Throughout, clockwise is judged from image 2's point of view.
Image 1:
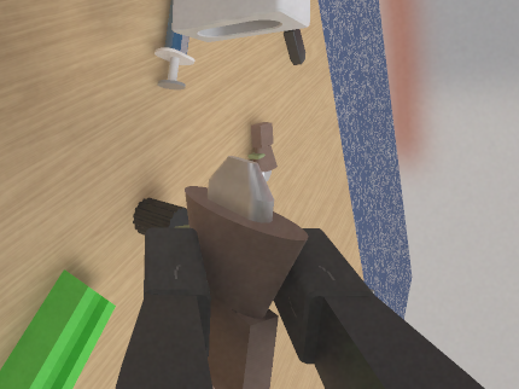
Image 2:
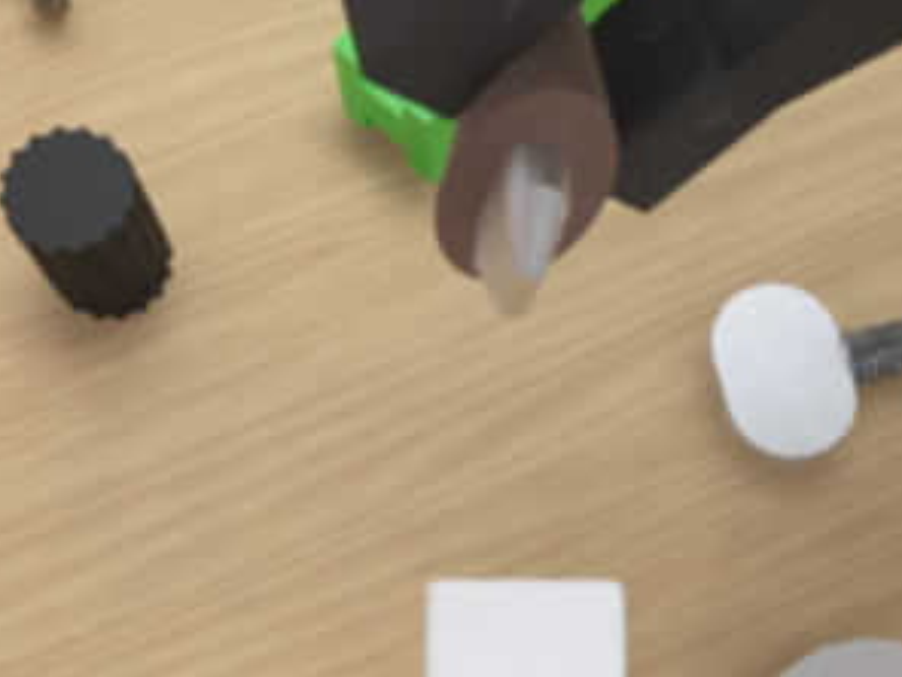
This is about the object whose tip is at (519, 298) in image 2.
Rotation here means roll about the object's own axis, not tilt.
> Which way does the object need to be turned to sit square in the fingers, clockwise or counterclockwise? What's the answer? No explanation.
Clockwise
